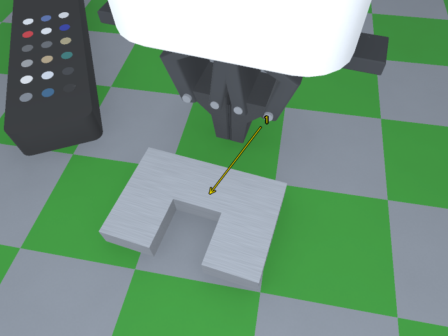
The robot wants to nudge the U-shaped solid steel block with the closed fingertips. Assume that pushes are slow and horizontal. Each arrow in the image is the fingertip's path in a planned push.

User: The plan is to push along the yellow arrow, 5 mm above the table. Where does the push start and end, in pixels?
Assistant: From [260, 127] to [209, 193]

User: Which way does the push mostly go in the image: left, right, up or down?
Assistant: down

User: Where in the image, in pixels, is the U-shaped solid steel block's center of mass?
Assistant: [199, 207]

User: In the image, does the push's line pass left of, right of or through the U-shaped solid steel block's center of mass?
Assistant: Through it

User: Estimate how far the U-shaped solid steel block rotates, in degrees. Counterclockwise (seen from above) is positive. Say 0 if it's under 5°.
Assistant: 0
